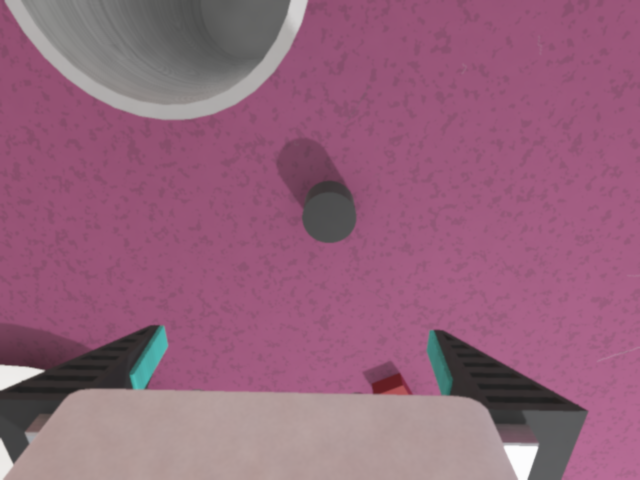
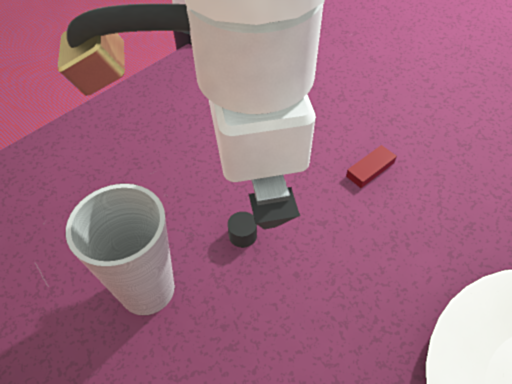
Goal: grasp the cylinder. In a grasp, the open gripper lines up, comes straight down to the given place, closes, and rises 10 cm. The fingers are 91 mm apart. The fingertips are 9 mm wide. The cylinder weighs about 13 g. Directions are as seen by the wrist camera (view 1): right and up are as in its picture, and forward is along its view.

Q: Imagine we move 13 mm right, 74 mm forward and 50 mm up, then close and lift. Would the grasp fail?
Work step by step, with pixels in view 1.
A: Open fingertips: [245, 209] and [414, 211]
Their height above the table: 16 mm
Way in: clear.
The fingers overlap it by 6 mm from their tips.
Width at the pads: 28 mm
Once gripped, the pads press on it head-on.
Weight: about 13 g
Center of mass: [329, 211], 2 mm horizontally from the middle of where it's gripped
The pads can hold that.
Answer: No
